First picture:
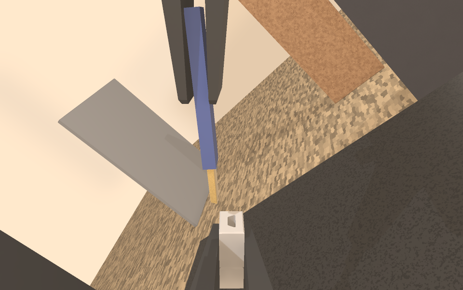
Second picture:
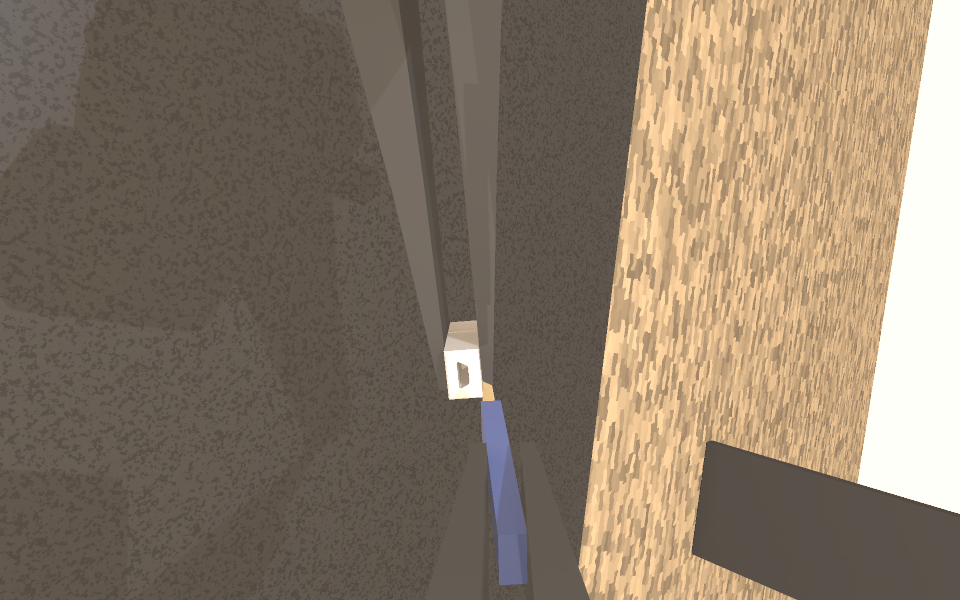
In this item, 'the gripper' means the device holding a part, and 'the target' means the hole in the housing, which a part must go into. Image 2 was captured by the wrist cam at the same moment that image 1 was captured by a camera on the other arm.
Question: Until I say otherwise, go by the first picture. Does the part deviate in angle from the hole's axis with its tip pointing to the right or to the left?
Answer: right
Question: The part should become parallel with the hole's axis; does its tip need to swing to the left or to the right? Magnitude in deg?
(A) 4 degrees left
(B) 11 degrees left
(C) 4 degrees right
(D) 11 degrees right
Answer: A
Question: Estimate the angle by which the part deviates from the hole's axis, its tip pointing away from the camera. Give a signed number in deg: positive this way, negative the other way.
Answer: 0
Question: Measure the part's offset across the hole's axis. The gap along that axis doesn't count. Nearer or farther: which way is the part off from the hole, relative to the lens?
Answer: Farther
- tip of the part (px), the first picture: [214, 198]
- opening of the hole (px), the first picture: [231, 221]
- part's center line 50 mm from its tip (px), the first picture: [197, 37]
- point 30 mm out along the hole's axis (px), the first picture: [231, 135]
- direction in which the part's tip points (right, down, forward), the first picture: [0.07, 0.92, 0.38]
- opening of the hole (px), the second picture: [463, 375]
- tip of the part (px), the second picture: [487, 394]
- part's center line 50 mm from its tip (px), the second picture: [508, 527]
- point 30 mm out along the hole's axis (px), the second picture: [455, 434]
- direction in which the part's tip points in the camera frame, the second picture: [-0.05, -0.26, 0.96]
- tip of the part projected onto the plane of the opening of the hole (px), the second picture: [487, 381]
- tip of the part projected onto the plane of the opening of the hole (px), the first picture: [215, 217]
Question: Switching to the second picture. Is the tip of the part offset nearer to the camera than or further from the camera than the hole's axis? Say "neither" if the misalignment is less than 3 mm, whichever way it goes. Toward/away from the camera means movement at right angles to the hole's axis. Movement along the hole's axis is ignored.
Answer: neither
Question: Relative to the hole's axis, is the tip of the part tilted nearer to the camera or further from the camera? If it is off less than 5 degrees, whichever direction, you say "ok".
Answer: ok
